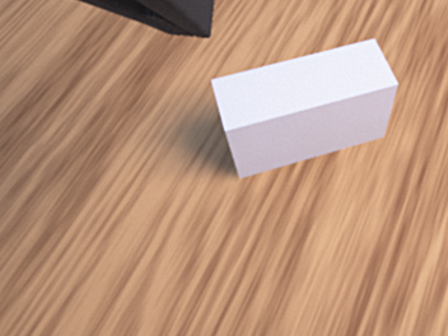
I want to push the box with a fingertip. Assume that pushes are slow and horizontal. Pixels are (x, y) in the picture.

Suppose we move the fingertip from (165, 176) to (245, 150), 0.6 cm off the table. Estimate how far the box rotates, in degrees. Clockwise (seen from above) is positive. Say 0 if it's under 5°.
0
